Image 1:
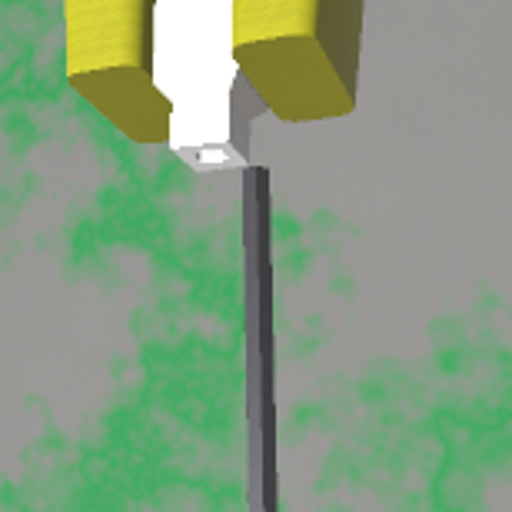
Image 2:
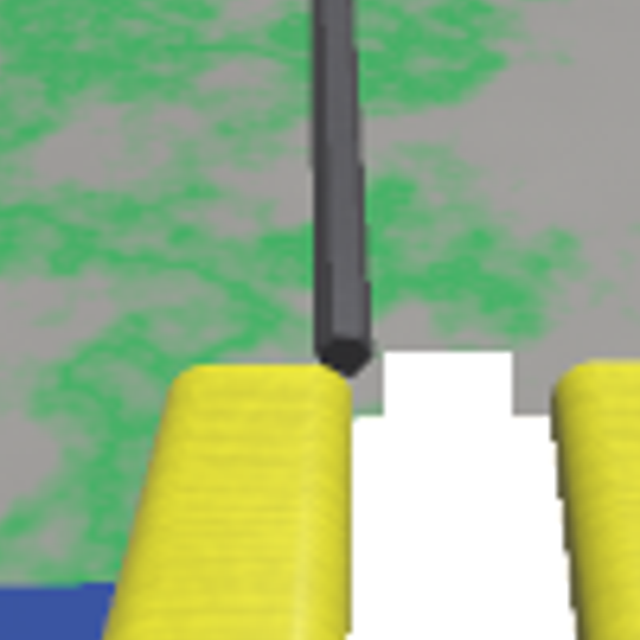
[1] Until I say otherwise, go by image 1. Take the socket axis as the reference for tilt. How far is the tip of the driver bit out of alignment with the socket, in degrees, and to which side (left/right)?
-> 2 degrees, left
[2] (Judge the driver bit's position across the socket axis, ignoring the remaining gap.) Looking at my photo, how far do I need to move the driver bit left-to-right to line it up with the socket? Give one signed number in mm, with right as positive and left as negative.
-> -4.5 mm
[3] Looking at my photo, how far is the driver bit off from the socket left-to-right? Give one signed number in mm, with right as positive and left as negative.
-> +4.5 mm
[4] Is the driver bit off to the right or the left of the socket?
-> It's off to the right.
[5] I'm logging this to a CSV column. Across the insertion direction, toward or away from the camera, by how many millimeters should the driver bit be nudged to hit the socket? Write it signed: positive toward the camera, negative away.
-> -2.6
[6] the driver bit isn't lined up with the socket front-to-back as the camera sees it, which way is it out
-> forward, toward the camera
